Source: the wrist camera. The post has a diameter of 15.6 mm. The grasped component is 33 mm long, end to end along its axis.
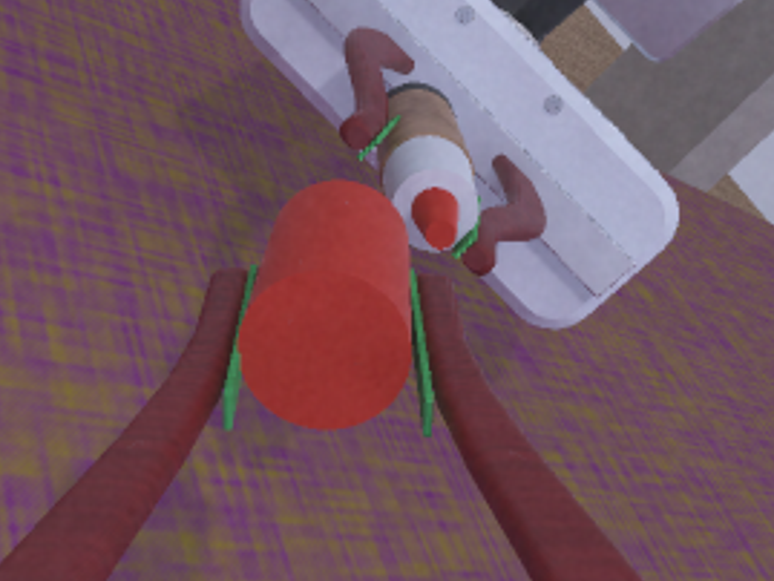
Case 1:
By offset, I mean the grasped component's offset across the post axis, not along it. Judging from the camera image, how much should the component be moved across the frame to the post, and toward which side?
15 mm toward the right
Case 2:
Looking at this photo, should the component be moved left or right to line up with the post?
It should be moved right.
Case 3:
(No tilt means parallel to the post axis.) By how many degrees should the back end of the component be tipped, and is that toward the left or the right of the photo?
2.7°, toward the right.
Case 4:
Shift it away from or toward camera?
Away
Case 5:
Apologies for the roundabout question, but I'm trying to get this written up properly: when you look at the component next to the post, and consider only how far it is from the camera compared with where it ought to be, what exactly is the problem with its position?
It's too close to the camera
